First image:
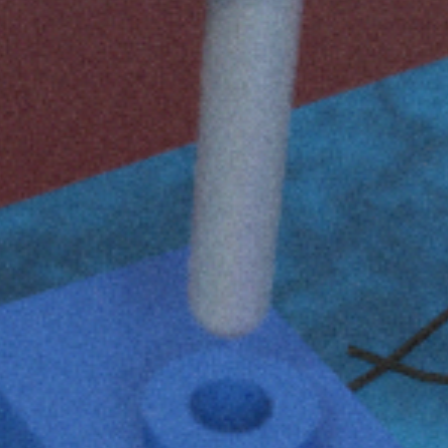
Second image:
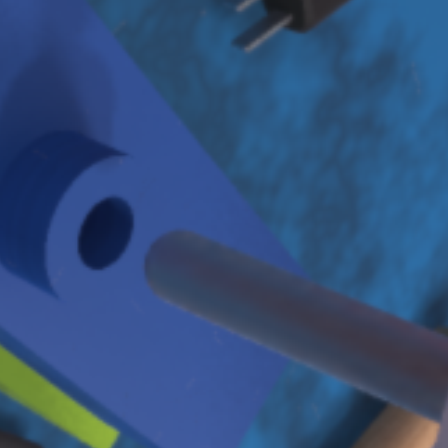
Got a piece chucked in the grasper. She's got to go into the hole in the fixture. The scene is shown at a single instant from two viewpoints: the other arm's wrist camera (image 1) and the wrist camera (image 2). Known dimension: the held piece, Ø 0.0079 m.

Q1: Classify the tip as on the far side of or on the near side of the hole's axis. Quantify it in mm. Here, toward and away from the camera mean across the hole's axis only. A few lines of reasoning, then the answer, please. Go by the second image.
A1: The second image: tip at x=154, y=255, hole at x=106, y=233
The first image: tip at x=226, y=328, hole at x=231, y=405
Let g be the gap along the axis, d the offset away from the second image's camera, and s the offset downward in the second image
s ≈ -0.1 mm
In the second image it looks 5.9 mm out along the axis: 0.73 g + 0.68 d = 5.9
In the first image it looks 7.3 mm out along the axis: 0.76 g - 0.46 d - 0.45 s = 7.3
Solving: g = 9.0 mm, d = -1.0 mm
So: Near side, 1.0 mm
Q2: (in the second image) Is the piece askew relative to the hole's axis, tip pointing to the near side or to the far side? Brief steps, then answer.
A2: Tip at x=154, y=255
30 mm back along its center line: x=377, y=352
If it were straight, that would be at x=366, y=356
The difference has a component of 8.2 px to the far side
At about 5.25 px/mm, that's 8.2 / 5.25 = 1.6 mm
Its tail end leans asin(1.6 / 30) = 3° that way, so its tip points to the near side
So: Near side
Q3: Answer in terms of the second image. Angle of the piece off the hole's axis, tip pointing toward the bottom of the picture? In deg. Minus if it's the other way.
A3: 2
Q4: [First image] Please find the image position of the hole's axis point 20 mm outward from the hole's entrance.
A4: x=234, y=237
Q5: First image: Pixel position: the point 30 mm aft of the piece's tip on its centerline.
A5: x=250, y=46
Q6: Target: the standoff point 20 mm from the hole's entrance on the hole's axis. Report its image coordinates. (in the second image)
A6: x=231, y=293
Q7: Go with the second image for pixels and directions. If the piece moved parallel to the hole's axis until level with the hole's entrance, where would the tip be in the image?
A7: x=101, y=229
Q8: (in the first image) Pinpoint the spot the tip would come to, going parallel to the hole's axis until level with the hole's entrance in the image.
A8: x=225, y=400
